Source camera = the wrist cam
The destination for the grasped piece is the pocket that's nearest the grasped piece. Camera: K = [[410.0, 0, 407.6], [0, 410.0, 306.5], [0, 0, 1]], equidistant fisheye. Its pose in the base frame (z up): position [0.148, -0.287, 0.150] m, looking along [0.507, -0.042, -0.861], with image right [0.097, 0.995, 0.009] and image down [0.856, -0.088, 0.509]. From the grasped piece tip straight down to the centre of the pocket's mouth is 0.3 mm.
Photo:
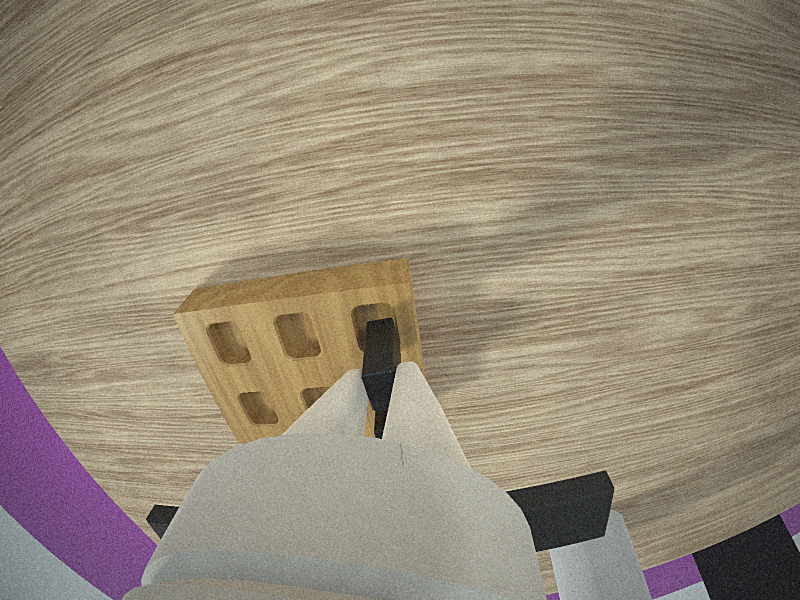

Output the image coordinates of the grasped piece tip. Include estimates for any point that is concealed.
(383, 336)
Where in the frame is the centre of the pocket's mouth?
(376, 329)
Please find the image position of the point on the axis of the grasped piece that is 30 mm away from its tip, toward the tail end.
(382, 389)
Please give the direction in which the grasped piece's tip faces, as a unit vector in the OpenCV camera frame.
[-0.03, -0.50, 0.87]
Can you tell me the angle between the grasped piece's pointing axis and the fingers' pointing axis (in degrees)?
9.4°
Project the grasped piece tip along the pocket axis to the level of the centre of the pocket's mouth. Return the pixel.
(383, 336)
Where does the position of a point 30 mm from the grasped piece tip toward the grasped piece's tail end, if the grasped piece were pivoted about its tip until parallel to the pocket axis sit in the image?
(380, 389)
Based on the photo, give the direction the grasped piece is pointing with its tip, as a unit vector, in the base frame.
[0.01, -0.03, -1.00]
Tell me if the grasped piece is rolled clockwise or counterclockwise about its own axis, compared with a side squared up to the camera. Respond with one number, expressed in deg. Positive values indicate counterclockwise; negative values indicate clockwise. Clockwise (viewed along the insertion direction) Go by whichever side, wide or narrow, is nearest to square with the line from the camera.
13.9
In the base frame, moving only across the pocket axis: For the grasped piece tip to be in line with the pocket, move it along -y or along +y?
-y
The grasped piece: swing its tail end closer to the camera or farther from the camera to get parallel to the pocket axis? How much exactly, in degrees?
farther, 0.7°
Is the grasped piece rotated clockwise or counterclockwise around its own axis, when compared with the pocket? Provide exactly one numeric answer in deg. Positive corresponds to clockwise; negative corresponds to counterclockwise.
-3.1
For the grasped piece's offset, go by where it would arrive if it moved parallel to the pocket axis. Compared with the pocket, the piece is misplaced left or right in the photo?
Right
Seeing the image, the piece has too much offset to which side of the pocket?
The right
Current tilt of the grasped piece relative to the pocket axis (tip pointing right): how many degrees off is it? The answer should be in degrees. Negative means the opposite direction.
-1.4
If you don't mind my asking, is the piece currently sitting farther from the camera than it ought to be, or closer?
farther
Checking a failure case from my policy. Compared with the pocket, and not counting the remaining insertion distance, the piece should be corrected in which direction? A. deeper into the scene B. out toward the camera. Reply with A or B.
B
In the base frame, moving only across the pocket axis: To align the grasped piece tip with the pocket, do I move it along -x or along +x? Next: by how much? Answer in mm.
-x, 3.6 mm
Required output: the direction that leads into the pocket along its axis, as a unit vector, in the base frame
[0.00, 0.00, -1.00]
